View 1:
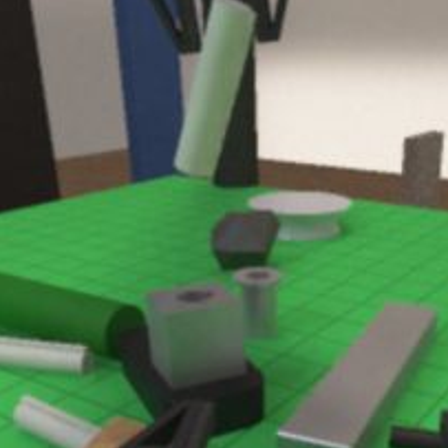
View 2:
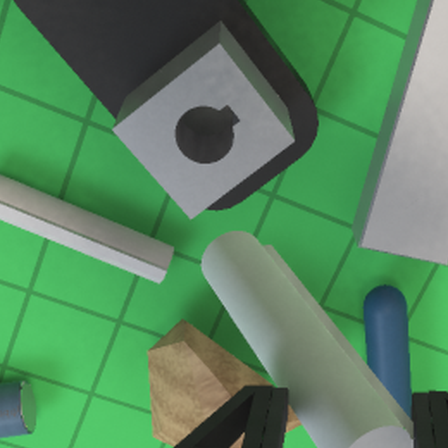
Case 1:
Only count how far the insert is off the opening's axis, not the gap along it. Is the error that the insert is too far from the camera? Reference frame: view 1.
No
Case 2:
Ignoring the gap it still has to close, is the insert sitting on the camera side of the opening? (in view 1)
Yes
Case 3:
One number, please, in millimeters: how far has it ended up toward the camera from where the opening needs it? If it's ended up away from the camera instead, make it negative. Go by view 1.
+8.5 mm
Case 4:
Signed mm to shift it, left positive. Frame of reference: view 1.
2.2 mm
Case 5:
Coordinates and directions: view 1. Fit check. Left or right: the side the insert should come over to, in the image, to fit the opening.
Left
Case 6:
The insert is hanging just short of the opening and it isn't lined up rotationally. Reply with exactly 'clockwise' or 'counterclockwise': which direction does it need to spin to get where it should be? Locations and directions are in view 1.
counterclockwise
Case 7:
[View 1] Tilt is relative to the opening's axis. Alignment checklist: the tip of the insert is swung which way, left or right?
left
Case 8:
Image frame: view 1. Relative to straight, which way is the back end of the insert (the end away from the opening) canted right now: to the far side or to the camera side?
Camera side
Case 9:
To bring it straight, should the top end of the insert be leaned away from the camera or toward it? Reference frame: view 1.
Lean it 16 degrees away from the camera.
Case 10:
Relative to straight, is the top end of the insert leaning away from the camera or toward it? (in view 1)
It leans 16 degrees toward the camera.
